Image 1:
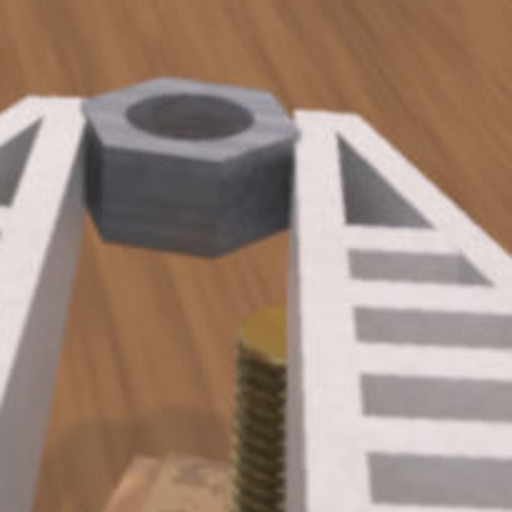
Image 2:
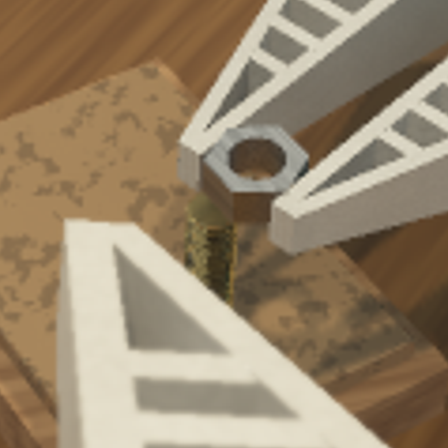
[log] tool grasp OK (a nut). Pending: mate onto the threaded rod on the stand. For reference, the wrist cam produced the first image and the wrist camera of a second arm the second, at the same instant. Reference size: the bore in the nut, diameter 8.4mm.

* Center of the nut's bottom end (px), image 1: (186, 213)
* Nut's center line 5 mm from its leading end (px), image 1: (188, 142)
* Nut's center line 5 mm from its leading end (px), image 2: (256, 167)
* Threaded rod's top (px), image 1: (295, 332)
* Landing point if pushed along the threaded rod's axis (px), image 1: (181, 328)
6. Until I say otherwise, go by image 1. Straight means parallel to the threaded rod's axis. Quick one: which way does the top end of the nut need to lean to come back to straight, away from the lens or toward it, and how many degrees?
Toward the lens, 3°
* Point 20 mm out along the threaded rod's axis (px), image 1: (314, 60)
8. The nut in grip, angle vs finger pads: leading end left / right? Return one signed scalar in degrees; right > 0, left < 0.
0
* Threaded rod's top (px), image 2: (212, 208)
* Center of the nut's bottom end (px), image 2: (255, 191)
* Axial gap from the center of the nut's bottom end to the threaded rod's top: 8.7 mm
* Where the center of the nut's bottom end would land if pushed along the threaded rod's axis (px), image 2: (252, 234)
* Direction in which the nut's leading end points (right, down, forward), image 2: [0.05, 0.69, 0.72]
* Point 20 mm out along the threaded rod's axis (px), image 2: (218, 108)
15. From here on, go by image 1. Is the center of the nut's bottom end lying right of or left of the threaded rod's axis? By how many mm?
Left, 7.7 mm
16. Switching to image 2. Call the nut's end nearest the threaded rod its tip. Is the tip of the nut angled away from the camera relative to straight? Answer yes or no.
yes
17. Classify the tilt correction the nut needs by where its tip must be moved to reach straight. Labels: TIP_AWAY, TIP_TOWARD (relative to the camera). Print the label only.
TIP_TOWARD
